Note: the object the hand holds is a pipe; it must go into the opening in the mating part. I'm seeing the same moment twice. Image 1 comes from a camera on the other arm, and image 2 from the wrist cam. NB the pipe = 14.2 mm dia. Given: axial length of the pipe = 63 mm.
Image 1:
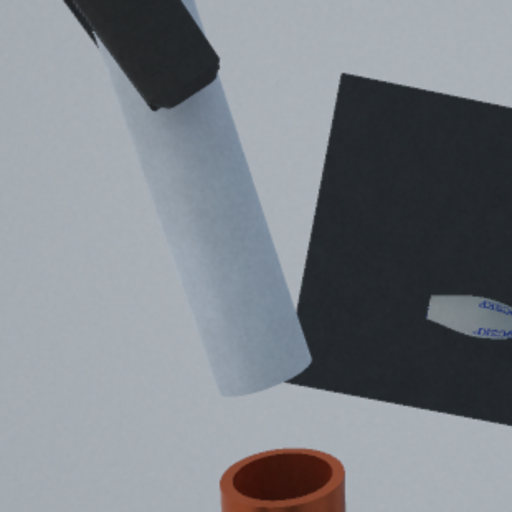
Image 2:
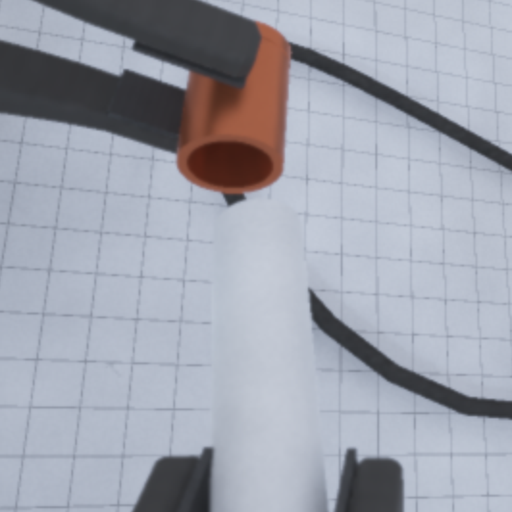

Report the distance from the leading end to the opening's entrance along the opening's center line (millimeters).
14
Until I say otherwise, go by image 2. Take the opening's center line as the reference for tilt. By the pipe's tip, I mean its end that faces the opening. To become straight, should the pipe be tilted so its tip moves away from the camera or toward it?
It should be tilted so its tip moves toward the camera.
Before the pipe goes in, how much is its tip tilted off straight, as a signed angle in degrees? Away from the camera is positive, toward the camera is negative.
+15°
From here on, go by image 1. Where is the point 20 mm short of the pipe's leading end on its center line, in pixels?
(222, 248)
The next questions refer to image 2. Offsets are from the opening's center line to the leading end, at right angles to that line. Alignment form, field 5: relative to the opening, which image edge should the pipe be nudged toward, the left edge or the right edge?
Left edge
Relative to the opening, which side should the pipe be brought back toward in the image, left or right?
Left
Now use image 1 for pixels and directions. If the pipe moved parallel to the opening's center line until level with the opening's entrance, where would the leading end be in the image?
(269, 460)
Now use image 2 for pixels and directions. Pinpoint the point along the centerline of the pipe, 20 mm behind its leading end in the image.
(262, 326)
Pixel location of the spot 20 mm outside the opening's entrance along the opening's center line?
(219, 269)
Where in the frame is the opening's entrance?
(230, 165)
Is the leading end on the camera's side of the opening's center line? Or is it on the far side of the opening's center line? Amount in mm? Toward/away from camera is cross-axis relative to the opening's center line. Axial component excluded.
2 mm to the camera's side
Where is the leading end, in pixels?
(258, 230)
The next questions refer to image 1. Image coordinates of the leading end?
(265, 374)
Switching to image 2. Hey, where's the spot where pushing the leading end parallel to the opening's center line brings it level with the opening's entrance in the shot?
(263, 161)
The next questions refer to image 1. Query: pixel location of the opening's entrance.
(283, 475)
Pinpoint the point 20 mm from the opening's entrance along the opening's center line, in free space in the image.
(278, 344)
